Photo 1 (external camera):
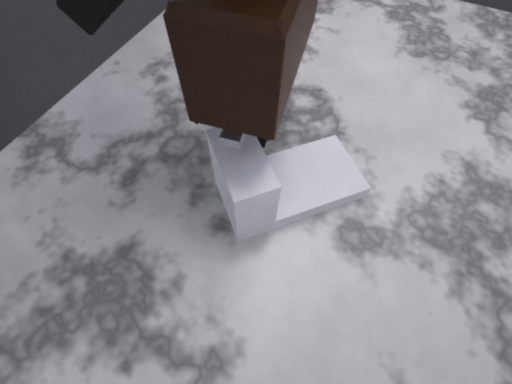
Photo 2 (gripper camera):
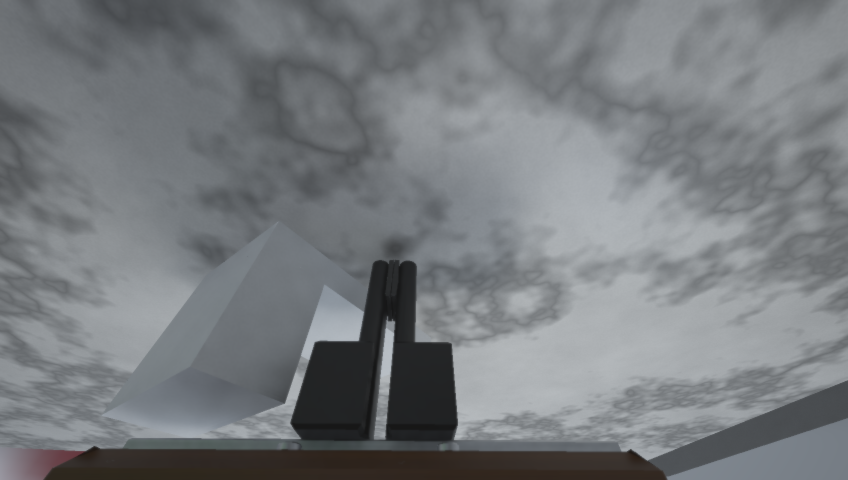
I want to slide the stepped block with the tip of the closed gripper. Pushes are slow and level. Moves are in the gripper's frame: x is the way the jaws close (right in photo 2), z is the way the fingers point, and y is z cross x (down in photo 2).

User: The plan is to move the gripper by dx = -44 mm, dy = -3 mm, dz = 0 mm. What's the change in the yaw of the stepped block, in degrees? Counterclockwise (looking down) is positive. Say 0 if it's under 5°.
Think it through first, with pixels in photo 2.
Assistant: The push goes from [395, 273] to [290, 266].
In photo 2, it goes mostly left.
The center of mass is at [288, 329]. Projected to the push's height, it's at [298, 303].
The push's line passes above the center of mass.
Pushing left, above the center of mass, turns it counterclockwise.
Answer: 34

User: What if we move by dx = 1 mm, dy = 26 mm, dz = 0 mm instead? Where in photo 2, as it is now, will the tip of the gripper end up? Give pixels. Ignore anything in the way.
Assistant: [399, 310]

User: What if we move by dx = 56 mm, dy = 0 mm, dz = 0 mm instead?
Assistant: [523, 275]

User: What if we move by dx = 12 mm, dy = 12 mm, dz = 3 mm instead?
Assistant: [422, 286]
